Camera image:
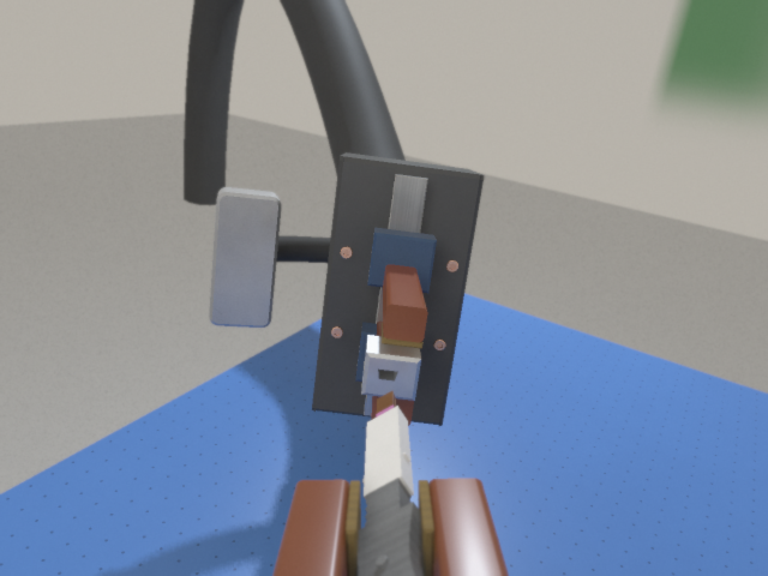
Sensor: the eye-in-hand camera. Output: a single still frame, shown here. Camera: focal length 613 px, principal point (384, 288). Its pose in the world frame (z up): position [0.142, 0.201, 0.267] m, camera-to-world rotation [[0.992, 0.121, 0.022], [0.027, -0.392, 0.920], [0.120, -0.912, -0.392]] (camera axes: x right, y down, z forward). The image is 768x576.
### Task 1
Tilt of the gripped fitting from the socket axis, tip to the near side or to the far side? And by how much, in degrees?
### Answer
1.2° to the near side
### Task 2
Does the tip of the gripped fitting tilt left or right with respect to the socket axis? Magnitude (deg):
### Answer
0.0°
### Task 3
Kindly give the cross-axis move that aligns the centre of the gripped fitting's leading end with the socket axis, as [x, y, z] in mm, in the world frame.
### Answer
[0.0, 0.3, 2.1]
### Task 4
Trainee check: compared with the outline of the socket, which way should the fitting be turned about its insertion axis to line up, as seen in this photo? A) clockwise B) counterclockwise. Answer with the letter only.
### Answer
A
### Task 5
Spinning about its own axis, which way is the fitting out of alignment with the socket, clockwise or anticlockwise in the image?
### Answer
It's out anticlockwise.
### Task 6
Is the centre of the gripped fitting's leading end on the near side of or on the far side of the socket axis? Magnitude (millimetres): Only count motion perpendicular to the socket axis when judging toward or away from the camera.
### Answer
2 mm to the far side
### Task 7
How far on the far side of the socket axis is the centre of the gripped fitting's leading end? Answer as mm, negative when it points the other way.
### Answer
2
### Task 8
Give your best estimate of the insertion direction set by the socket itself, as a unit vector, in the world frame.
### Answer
[-0.01, 0.99, -0.16]
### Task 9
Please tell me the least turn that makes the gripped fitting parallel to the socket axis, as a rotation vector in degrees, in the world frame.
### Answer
[-1, 0, 0]
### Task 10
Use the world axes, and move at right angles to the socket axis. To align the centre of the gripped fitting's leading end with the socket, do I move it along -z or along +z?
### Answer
+z
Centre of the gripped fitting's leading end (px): (386, 397)
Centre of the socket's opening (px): (387, 375)
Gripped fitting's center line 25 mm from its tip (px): (387, 446)
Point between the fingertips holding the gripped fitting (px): (389, 507)
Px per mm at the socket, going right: 3.6
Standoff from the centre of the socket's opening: 10 mm
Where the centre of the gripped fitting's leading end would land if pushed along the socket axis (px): (386, 382)
